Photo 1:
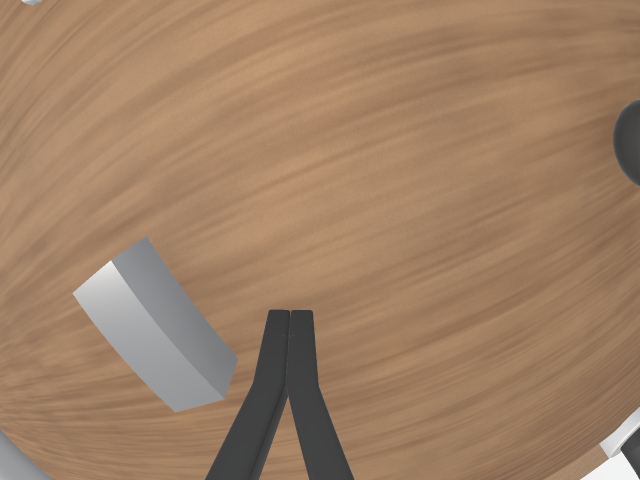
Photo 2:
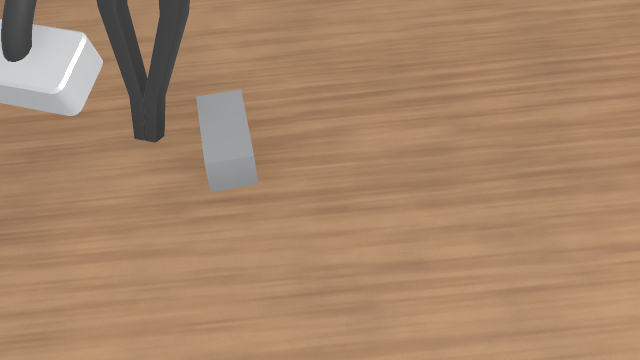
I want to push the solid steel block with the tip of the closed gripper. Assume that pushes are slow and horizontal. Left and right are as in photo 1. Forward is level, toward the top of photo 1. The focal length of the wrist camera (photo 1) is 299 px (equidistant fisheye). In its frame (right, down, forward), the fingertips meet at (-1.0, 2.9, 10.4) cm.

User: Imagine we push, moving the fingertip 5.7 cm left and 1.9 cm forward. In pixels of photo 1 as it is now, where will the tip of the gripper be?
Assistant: (141, 269)

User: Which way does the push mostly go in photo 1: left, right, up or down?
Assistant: left

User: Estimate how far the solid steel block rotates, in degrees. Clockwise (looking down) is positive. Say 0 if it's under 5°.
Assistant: -25

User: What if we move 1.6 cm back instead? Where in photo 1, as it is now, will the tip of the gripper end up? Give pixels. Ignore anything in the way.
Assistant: (293, 354)
